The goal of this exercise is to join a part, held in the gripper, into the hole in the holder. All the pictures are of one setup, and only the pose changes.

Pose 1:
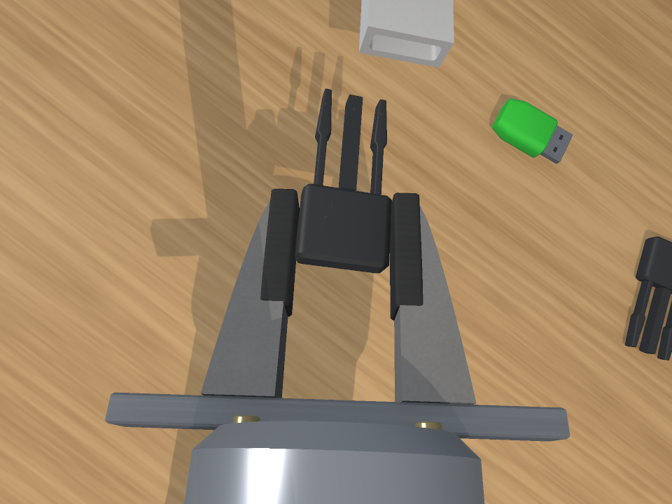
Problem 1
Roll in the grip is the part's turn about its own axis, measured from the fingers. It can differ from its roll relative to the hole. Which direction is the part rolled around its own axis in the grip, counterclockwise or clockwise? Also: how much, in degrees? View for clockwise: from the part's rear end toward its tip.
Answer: Clockwise, 12°
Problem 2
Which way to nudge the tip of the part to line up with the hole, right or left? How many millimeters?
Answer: Right, 14.1 mm
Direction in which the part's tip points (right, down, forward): [0.07, -0.95, 0.29]
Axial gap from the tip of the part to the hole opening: 20.2 mm

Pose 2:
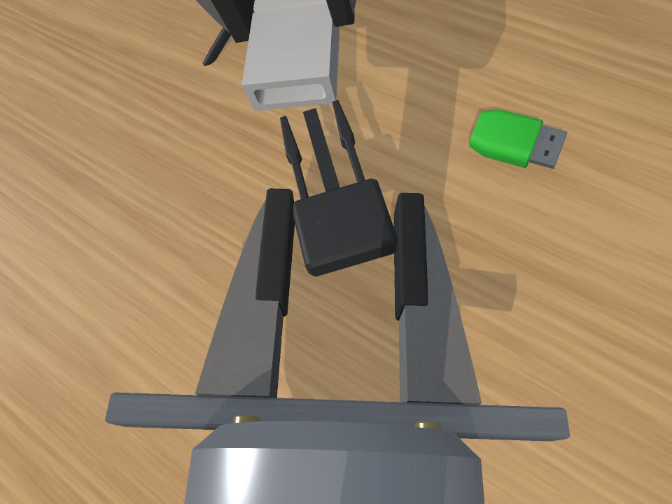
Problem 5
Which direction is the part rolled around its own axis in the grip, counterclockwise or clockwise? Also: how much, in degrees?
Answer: Counterclockwise, 9°
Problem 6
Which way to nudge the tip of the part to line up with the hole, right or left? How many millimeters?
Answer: Left, 6.5 mm
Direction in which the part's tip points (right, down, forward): [-0.25, -0.86, 0.44]
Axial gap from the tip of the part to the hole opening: 7.2 mm
